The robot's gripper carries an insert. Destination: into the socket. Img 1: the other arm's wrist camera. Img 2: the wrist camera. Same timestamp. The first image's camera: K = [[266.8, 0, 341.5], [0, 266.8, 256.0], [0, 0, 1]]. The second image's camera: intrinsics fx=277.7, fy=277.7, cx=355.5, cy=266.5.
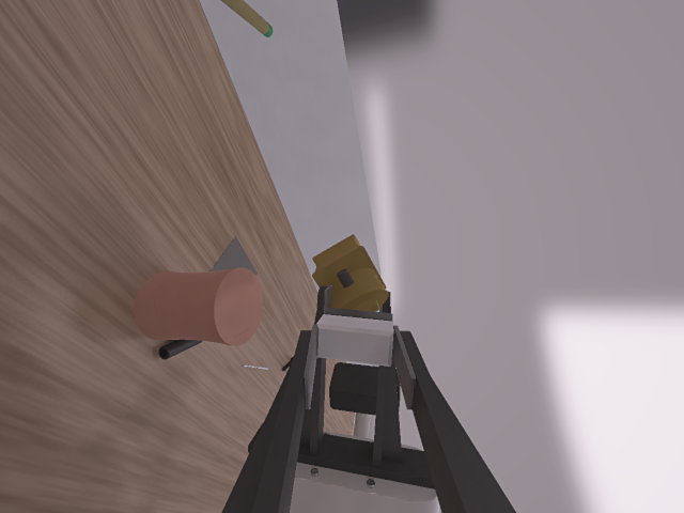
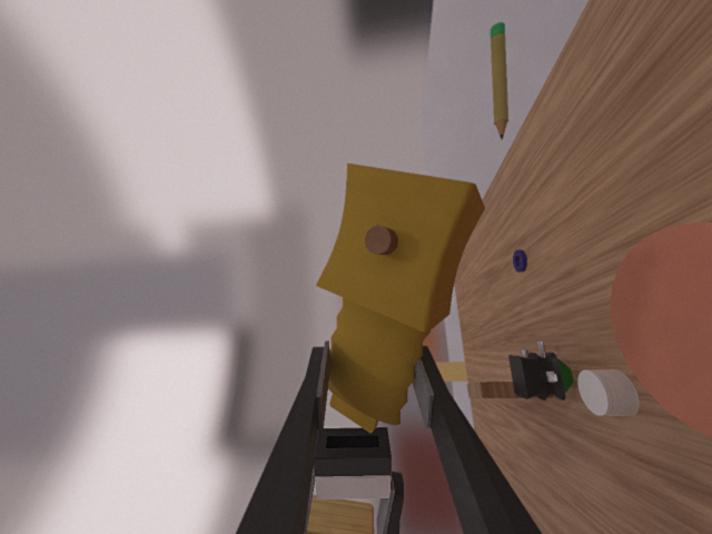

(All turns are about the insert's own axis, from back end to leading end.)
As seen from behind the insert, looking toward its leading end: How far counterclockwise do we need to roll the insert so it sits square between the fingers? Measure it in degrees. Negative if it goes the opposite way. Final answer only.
31

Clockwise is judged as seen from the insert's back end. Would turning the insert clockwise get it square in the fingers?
no

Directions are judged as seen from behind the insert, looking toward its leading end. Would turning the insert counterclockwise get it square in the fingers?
yes
